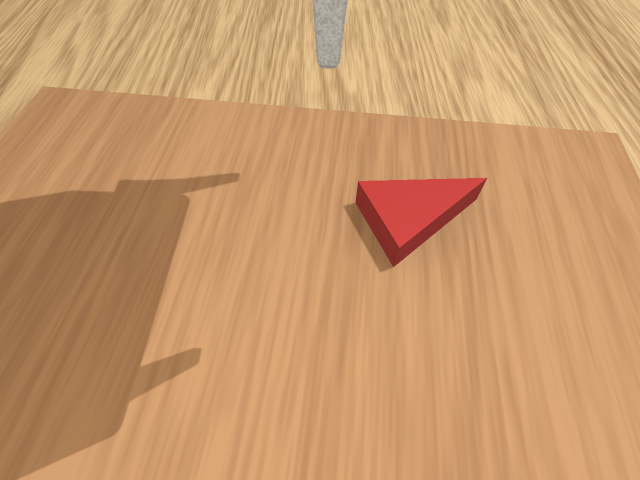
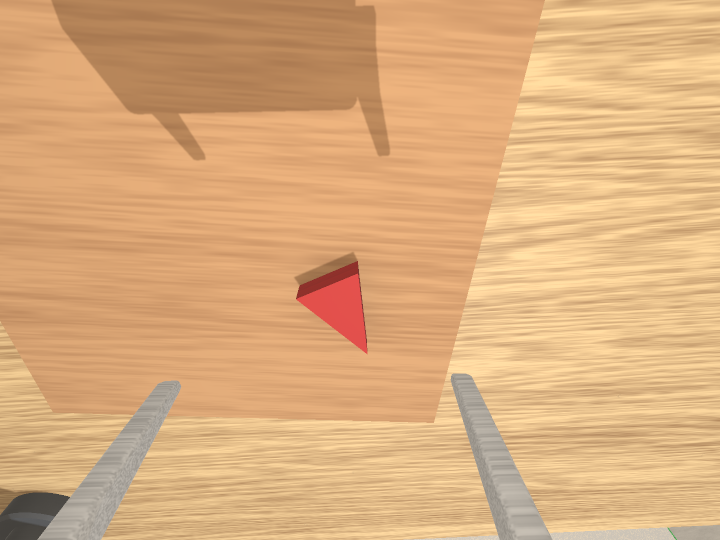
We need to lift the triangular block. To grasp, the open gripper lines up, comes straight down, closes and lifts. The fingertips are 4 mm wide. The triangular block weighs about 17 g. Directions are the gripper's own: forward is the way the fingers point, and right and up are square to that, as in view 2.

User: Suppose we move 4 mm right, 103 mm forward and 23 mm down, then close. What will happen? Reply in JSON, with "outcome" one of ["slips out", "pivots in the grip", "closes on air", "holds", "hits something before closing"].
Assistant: {"outcome": "slips out"}
